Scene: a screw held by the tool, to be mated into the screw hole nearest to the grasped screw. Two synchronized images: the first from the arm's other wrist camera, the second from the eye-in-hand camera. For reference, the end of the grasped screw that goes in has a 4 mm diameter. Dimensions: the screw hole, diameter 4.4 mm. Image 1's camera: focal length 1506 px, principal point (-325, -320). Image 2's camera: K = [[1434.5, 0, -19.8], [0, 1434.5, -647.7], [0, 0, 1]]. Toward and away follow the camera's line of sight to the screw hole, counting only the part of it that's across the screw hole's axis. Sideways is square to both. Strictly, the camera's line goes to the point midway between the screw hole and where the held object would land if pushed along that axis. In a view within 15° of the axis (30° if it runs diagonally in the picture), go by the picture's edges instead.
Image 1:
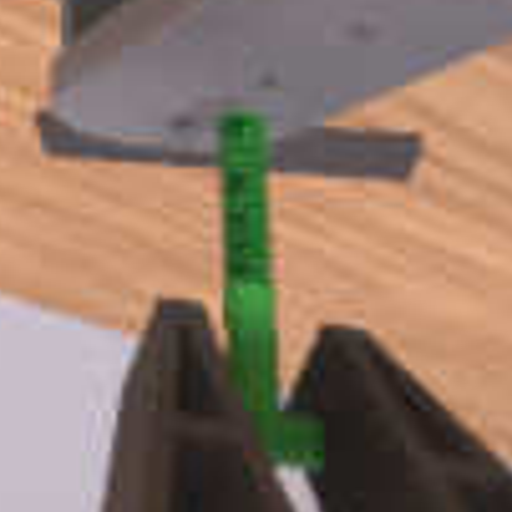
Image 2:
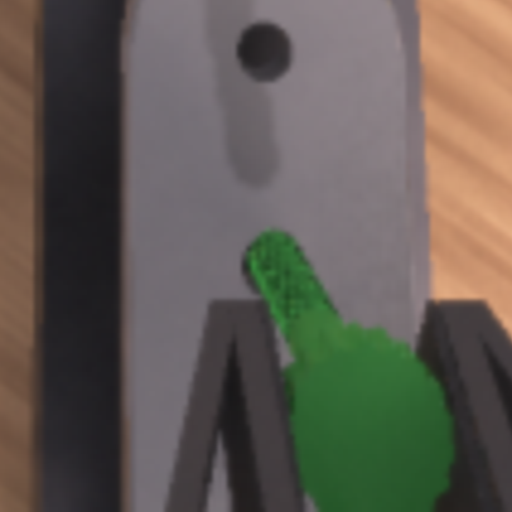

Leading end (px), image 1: (241, 116)
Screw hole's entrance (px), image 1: (247, 82)
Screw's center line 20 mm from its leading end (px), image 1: (252, 377)
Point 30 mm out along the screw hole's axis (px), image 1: (267, 487)
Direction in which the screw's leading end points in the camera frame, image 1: [0.15, -0.85, 0.50]
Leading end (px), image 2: (275, 257)
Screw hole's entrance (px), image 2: (270, 267)
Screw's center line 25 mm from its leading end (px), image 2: (368, 434)
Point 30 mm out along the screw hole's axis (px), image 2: (378, 484)
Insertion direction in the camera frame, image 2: [0.00, 0.23, 0.97]
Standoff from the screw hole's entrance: 2.5 mm
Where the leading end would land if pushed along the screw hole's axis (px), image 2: (268, 244)
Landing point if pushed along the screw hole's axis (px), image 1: (240, 87)
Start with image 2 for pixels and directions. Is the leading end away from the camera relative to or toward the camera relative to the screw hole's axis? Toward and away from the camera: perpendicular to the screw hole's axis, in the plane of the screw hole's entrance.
Toward
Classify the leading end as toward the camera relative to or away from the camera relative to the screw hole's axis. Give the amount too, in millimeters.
Toward, 1.4 mm
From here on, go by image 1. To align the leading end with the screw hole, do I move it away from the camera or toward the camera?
Toward
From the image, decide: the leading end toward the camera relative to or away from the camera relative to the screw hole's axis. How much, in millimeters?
Away, 1.4 mm
